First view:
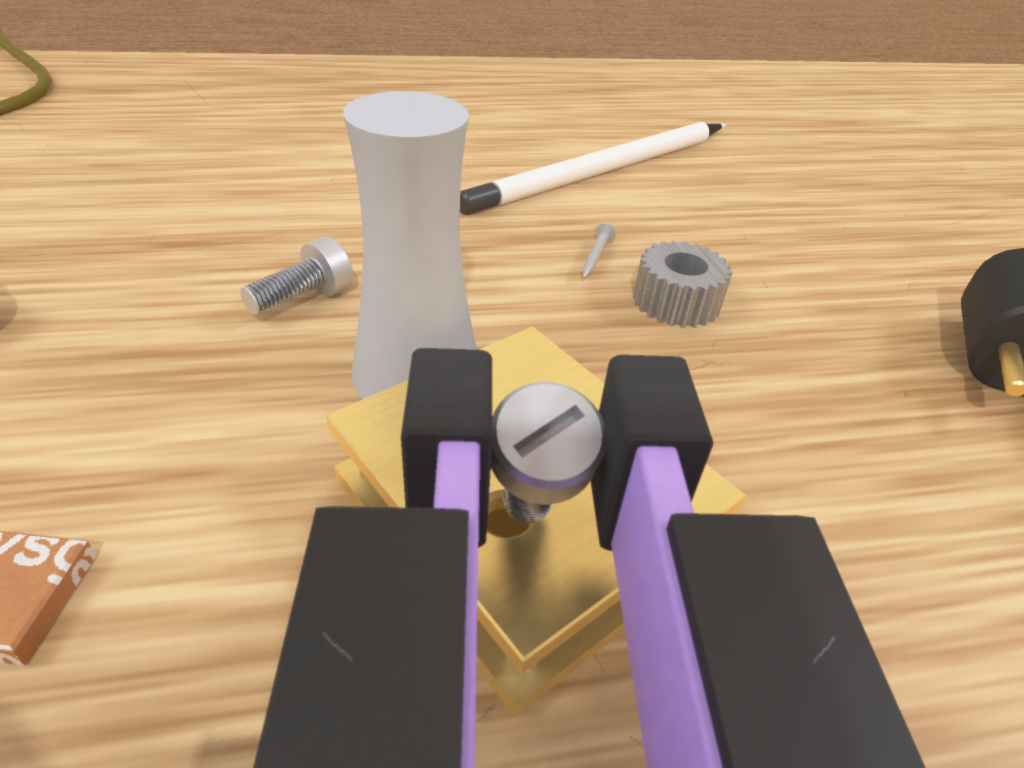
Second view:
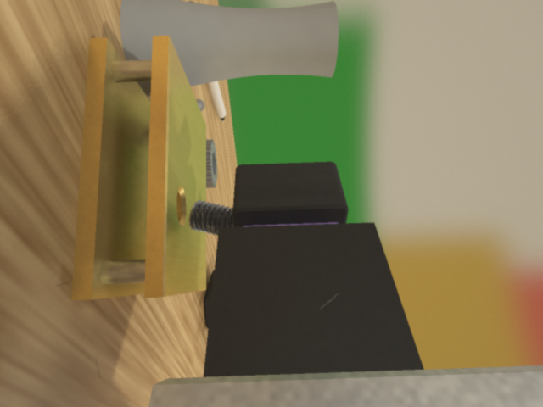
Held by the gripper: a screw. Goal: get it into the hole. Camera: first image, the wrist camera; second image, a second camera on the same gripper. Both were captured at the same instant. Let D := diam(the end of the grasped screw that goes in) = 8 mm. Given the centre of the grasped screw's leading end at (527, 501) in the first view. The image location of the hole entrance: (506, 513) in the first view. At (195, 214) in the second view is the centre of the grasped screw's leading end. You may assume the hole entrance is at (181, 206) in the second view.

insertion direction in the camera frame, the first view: [-0.06, 0.75, 0.66]
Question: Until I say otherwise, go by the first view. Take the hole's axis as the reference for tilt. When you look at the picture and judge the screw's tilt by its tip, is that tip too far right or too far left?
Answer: The tip is too far left.
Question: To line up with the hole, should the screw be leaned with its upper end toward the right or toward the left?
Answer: Its upper end should be leaned toward the left.
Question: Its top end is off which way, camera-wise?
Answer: Toward the camera.
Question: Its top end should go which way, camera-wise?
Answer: Away from the camera.
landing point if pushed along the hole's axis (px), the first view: (525, 512)
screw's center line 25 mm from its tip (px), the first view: (546, 439)
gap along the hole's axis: 3 mm
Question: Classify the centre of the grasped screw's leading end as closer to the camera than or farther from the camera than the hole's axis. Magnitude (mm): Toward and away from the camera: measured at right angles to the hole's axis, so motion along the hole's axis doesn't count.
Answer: farther, 1 mm
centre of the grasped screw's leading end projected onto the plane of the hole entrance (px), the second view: (184, 215)
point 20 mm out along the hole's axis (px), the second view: (261, 203)
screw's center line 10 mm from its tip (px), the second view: (232, 223)
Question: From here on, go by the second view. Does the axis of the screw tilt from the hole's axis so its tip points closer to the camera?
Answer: no
